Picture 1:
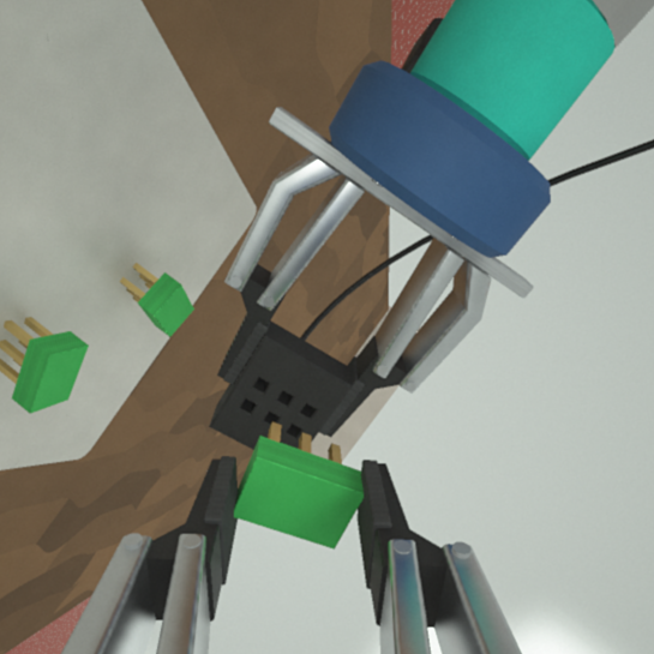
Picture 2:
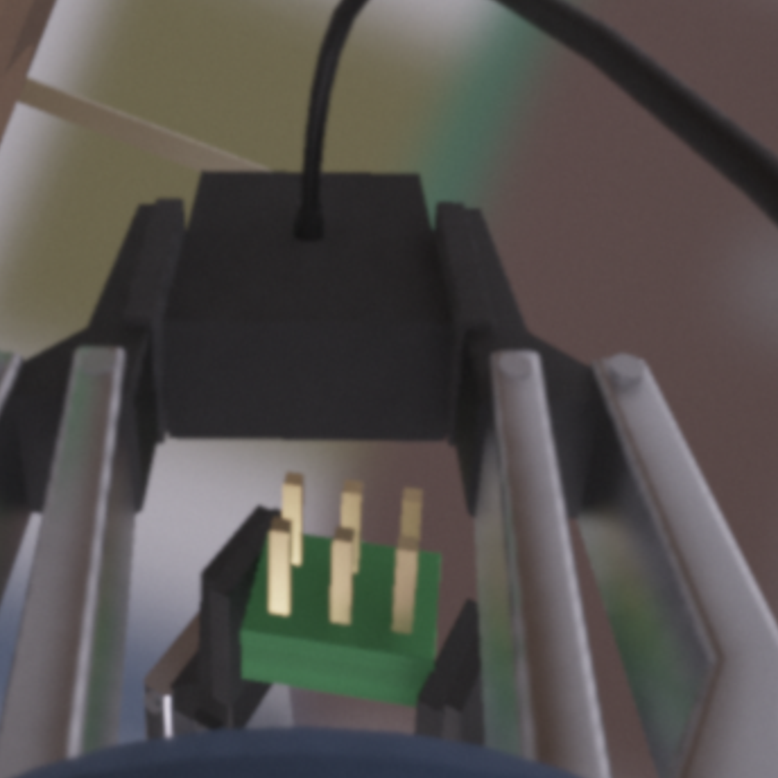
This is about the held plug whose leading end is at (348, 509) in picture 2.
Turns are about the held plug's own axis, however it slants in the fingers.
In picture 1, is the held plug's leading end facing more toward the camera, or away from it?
Away
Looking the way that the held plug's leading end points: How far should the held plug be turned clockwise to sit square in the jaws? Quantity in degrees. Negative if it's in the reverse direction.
-21
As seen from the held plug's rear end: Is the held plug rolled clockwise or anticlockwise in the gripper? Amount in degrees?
21° clockwise
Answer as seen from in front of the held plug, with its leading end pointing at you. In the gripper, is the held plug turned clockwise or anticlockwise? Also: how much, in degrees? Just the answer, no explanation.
21° anticlockwise
